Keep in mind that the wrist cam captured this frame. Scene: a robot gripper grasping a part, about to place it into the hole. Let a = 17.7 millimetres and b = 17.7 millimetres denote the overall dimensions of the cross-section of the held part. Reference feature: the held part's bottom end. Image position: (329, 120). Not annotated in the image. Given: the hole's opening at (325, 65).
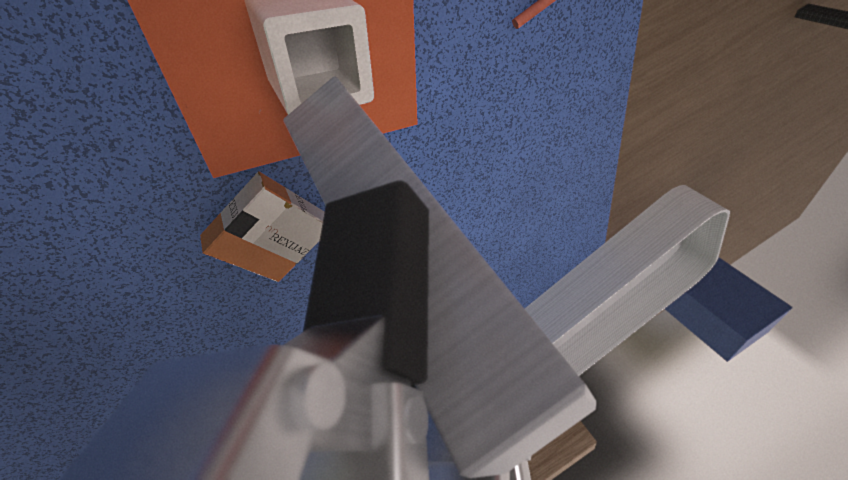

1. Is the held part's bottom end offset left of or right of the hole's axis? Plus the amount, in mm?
3.8 mm left
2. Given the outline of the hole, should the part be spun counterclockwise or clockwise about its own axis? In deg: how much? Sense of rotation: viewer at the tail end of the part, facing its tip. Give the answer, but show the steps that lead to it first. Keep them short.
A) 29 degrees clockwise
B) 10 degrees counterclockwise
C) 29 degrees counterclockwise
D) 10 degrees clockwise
Across its tip, its midline runs from (306, 139) to (352, 101)
Matched to the hole, that would run from (299, 127) to (357, 113)
So it's rolled about 29° counterclockwise
Answer: A
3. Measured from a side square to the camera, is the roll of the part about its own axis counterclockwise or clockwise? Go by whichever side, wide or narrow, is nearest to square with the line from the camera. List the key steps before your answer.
Across its tip, its midline runs from (306, 139) to (352, 101)
Square to the camera, that would run from (303, 136) to (354, 104)
So it's rolled about 8° counterclockwise
Answer: counterclockwise
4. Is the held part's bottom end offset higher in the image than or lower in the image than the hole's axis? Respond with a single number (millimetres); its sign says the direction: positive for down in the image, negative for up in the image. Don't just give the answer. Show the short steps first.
Tip at (329, 120), hole at (325, 65)
Gap along the axis ≈ 9.3 mm
Pushed straight in, it lands at (319, 107)
Its miss has a component of 39.8 px down in the image
Scale that way ≈ 3.64 px/mm
Offset = 39.8 / 3.64 = 10.9 mm
Answer: 10.9
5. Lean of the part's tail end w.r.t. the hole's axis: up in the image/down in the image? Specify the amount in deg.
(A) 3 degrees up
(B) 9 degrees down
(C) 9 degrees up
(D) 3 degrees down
D
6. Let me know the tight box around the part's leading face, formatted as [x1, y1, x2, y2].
[285, 78, 368, 157]
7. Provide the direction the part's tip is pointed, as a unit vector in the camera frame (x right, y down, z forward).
[-0.45, -0.65, 0.61]
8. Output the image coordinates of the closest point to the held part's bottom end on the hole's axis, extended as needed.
(336, 77)
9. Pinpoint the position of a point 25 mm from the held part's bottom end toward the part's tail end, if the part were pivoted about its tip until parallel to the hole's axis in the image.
(361, 165)
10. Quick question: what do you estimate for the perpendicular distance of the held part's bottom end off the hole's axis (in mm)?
11.6
